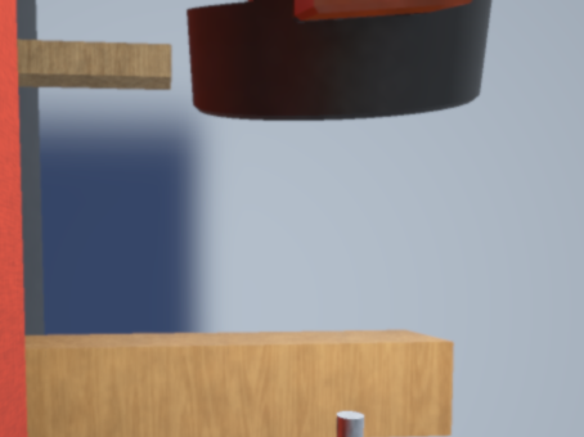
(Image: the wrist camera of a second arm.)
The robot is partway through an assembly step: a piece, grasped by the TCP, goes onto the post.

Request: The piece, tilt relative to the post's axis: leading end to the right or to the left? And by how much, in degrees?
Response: 0°

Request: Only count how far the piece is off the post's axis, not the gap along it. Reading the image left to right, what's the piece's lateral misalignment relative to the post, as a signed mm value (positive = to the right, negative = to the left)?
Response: -5.1 mm

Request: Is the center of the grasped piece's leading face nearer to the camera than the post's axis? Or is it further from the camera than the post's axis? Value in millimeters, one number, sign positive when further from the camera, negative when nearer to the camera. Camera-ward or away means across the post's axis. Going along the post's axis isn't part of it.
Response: -1.5

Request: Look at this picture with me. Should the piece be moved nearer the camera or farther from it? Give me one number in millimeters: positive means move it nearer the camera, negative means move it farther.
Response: -1.5 mm

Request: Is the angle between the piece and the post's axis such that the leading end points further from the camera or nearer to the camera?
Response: Further

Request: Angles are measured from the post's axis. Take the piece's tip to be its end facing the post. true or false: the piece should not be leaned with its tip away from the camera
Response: true

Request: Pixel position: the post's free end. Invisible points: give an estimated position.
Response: (350, 415)

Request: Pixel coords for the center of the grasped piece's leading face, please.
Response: (330, 100)

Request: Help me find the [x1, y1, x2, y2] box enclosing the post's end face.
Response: [336, 411, 364, 419]

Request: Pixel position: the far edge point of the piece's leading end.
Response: (333, 87)

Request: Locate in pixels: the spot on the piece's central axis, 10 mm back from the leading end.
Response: (331, 36)

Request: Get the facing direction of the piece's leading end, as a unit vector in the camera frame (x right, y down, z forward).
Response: [0.06, 0.90, 0.43]

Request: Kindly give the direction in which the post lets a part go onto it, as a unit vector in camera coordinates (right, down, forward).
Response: [-0.01, 0.99, 0.12]

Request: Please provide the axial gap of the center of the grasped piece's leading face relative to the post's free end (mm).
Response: 55.0

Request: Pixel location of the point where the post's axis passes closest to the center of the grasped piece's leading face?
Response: (361, 101)

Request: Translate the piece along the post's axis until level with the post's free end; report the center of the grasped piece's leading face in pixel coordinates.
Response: (321, 415)
